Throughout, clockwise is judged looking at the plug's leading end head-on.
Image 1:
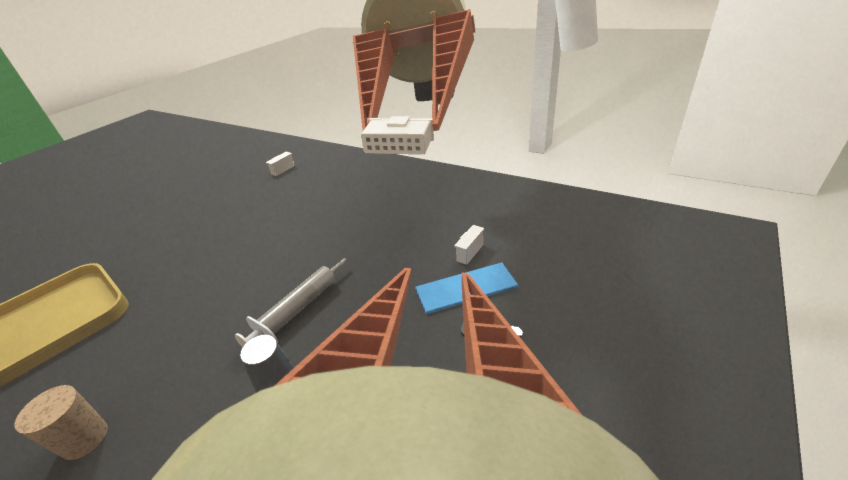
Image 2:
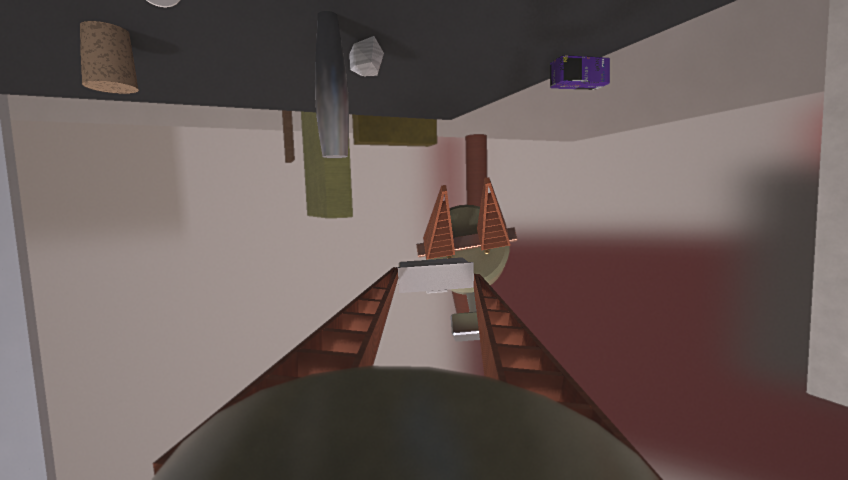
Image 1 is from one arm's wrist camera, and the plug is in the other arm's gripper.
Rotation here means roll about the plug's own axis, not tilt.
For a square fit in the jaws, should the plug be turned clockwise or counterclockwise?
counterclockwise

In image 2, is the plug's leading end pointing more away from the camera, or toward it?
away
